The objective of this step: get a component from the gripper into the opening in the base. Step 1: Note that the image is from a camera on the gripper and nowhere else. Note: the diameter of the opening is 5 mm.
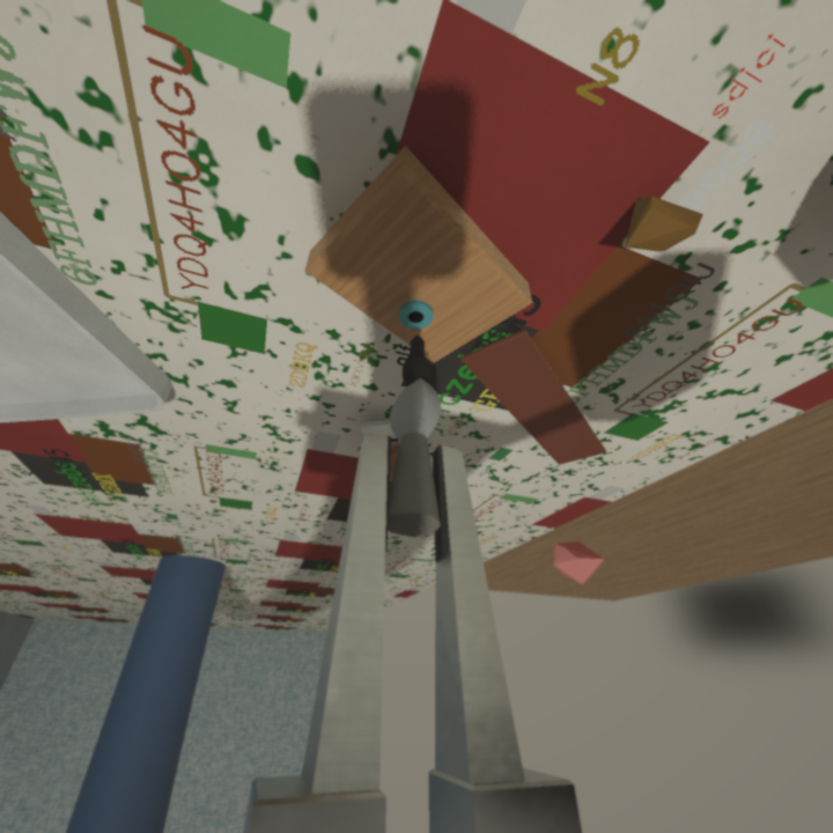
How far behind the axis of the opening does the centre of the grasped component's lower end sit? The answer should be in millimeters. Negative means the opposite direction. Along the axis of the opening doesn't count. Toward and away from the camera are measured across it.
-1.7
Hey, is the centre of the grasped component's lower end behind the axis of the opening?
No
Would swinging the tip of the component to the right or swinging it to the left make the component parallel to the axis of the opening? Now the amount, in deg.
Left, 1 degree
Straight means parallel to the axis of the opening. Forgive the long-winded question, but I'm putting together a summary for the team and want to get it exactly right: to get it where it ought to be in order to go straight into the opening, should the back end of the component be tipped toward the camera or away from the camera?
Away
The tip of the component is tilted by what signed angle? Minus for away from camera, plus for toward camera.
-5°
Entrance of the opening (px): (416, 317)
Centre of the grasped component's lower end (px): (417, 338)
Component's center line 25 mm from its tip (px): (415, 400)
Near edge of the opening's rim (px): (416, 311)
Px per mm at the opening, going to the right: 3.1
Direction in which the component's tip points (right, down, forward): [0.02, -0.79, 0.62]
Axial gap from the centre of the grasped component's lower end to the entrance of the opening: 11.2 mm
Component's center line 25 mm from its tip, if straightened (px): (416, 405)
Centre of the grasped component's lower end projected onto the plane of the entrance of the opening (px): (417, 313)
